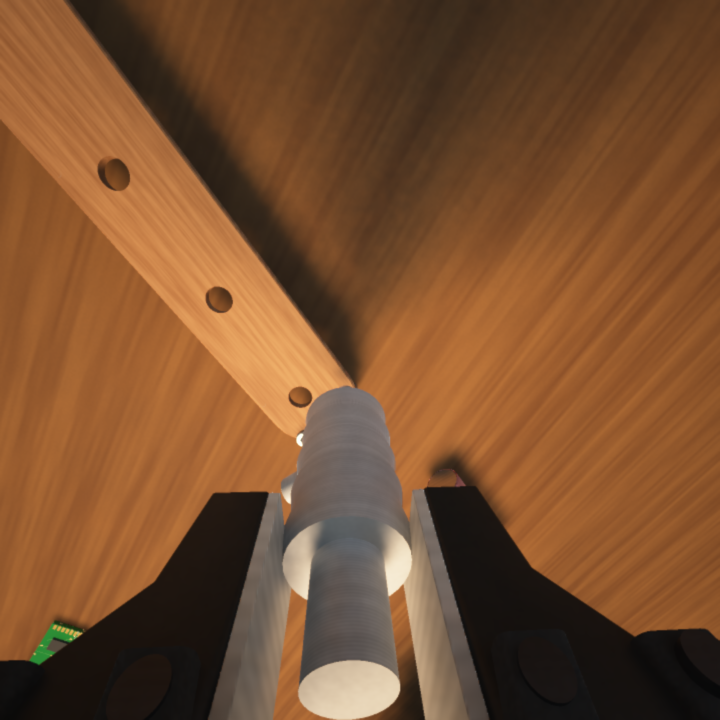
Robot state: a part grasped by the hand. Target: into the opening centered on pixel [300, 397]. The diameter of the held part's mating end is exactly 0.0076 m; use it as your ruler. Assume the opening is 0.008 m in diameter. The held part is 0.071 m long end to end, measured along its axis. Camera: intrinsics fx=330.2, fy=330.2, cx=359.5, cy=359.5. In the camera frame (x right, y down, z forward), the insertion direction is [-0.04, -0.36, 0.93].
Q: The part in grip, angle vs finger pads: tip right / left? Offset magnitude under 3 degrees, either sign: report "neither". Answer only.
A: neither
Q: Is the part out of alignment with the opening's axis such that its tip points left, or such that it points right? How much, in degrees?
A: 0 degrees
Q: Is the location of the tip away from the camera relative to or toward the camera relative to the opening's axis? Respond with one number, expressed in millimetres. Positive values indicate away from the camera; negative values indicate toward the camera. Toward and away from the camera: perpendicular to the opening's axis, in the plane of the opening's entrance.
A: -6.2
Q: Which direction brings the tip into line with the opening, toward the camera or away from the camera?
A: away
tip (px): (345, 395)
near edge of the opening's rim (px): (301, 386)
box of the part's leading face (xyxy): [333, 384, 357, 406]
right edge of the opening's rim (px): (312, 398)
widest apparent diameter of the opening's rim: 24 px
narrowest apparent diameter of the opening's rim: 21 px
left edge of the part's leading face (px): (333, 394)
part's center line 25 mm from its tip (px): (346, 443)
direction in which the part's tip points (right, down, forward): [-0.05, -0.36, 0.93]
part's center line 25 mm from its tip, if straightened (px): (345, 443)
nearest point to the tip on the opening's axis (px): (297, 407)
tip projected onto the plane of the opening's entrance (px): (345, 386)
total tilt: 0 degrees
